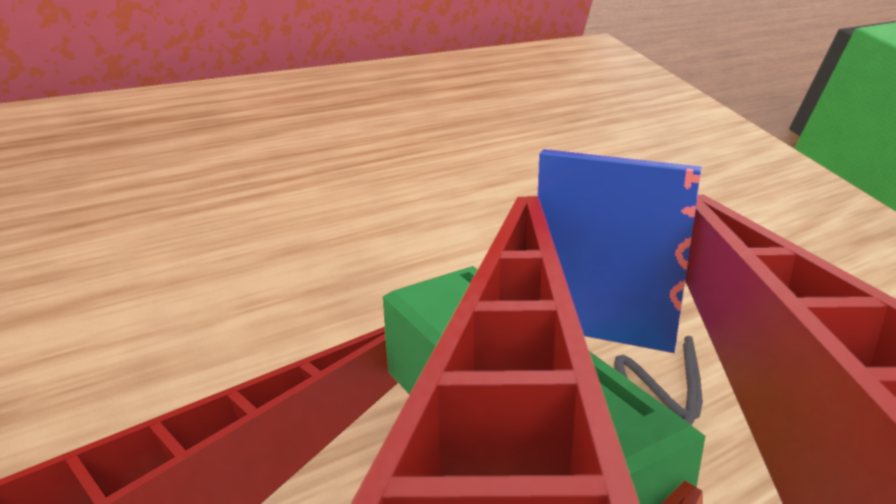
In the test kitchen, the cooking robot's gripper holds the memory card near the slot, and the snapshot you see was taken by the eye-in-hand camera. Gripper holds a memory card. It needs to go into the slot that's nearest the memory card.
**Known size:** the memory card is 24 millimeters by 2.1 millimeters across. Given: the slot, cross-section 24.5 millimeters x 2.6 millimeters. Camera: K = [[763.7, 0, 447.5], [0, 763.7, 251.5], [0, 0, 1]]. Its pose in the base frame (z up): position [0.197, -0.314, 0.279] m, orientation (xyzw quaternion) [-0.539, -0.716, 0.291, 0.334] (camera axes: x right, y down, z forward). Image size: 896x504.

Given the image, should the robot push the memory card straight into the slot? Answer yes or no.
No. Turn the memory card 37° clockwise, as seen from its rear end. Then push it straight in.
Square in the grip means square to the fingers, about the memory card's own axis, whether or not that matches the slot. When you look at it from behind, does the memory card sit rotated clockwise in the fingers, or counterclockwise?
clockwise
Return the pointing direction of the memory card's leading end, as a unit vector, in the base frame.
[0.15, 0.21, -0.97]
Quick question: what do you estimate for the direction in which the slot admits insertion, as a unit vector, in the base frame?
[0.15, 0.21, -0.97]
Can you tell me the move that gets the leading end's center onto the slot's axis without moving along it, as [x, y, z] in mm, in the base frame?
[-0.1, 0.0, 0.0]
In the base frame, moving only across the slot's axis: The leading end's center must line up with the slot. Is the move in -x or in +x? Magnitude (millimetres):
-x, 0.1 mm
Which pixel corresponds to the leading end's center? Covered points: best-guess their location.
(602, 337)
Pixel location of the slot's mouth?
(599, 375)
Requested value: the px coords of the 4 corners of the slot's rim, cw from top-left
(549, 344), (560, 340), (655, 411), (643, 416)
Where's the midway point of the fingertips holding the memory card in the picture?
(607, 227)
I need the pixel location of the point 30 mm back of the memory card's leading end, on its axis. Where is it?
(617, 171)
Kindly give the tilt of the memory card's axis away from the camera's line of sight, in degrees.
57°
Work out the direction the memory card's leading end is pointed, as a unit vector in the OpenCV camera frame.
[0.02, 0.89, 0.46]
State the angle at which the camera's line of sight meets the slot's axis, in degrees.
54°
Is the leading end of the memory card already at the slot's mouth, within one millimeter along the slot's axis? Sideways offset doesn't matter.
No
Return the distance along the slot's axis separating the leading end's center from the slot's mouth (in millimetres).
8.0 mm
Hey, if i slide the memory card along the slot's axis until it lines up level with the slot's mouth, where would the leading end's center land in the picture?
(599, 375)
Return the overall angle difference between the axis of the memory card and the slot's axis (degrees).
0°
